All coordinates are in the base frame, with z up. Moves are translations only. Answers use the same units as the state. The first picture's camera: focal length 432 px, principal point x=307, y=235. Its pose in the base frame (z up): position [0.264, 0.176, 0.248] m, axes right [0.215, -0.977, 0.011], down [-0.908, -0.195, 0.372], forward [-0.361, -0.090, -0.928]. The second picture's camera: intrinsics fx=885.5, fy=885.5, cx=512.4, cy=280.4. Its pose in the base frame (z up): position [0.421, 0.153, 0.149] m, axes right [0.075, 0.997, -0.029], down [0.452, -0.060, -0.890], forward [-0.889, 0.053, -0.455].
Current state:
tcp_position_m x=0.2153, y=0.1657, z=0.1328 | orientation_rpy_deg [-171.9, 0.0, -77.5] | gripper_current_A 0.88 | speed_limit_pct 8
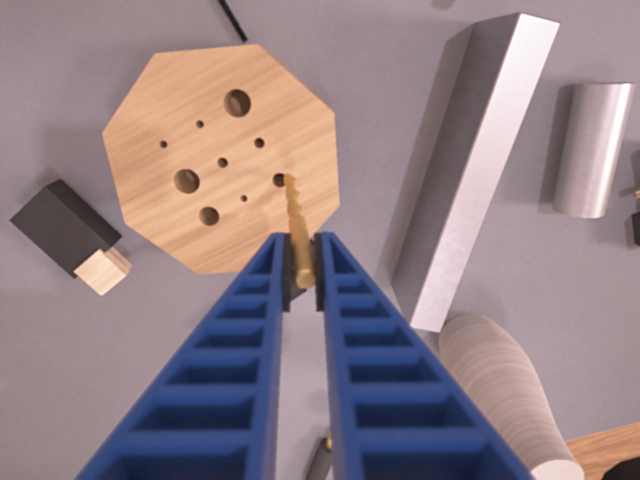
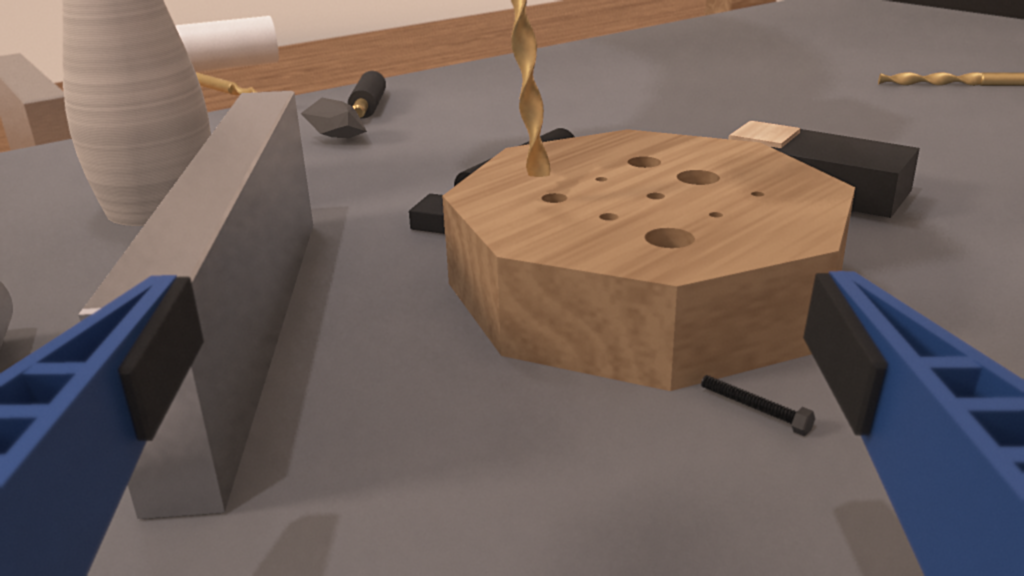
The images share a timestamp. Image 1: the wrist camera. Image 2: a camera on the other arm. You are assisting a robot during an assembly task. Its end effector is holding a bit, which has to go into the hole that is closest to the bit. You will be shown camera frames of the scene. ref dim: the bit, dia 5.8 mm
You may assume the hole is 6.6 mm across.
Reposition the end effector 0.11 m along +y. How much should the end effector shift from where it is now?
x=0.0000, y=0.1100, z=0.0000
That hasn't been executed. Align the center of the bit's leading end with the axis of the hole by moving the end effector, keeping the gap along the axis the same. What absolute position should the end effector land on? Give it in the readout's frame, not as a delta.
x=0.2113, y=0.1698, z=0.1328
